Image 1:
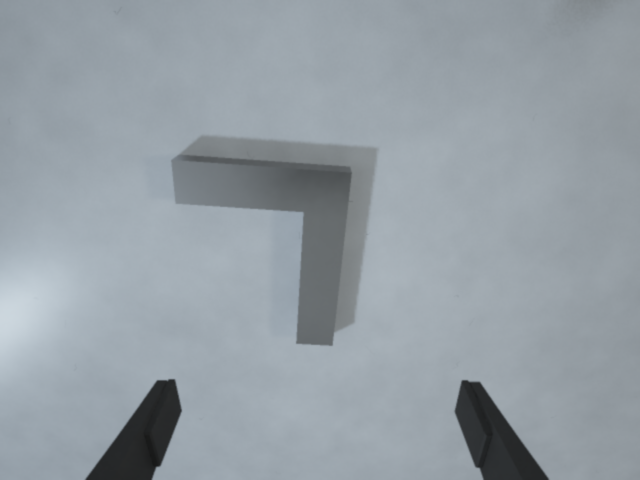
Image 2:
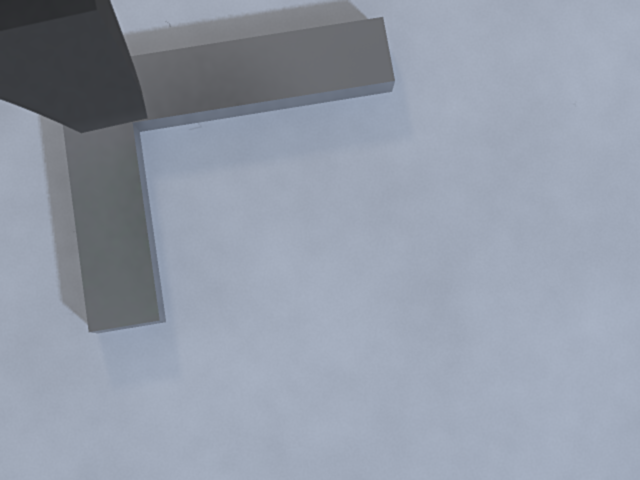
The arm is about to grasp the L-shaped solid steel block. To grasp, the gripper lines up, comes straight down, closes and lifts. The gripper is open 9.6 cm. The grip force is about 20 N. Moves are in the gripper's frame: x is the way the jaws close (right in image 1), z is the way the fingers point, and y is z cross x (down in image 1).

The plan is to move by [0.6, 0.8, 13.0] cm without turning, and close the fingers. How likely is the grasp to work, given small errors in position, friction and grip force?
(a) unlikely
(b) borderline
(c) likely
b

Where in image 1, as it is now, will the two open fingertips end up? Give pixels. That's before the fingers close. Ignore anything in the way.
[254, 245] and [400, 245]

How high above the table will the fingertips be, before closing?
1.2 cm
